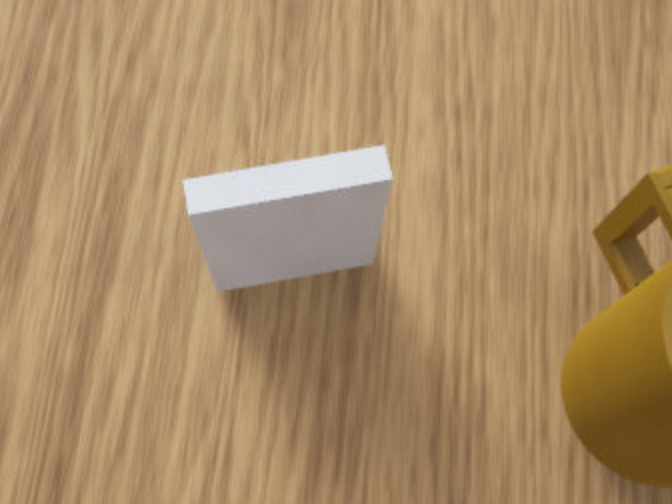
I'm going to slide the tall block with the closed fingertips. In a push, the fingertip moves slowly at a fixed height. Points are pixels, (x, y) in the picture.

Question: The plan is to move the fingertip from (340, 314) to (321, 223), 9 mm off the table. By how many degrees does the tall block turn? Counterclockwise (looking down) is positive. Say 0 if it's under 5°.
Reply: 27
